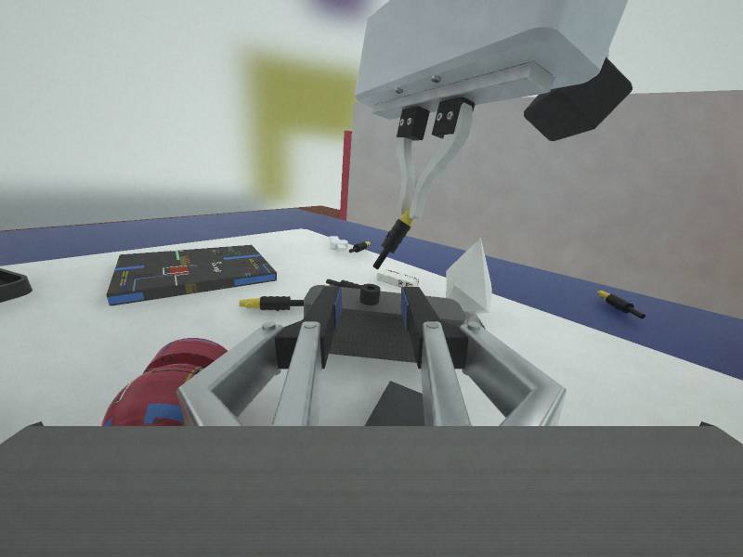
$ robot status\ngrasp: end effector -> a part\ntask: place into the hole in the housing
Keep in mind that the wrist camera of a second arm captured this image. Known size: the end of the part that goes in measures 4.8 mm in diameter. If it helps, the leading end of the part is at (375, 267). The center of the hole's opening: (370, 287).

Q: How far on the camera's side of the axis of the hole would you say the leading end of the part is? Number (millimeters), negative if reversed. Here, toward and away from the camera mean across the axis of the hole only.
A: -30.5

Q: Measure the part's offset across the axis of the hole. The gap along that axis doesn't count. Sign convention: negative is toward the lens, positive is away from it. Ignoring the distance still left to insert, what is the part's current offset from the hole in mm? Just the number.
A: 30.5

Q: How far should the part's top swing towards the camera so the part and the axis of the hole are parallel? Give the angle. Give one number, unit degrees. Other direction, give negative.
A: +6

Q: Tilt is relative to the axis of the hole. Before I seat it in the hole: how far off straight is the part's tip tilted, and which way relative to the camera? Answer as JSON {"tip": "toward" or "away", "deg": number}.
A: {"tip": "toward", "deg": 6}

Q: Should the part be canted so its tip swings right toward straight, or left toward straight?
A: Right

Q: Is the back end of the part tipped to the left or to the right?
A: right
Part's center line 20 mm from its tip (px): (390, 243)
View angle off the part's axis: 77°
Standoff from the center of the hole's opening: 1.9 mm
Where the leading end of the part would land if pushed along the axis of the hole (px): (375, 270)
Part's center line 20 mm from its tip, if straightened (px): (378, 240)
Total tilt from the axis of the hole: 27°
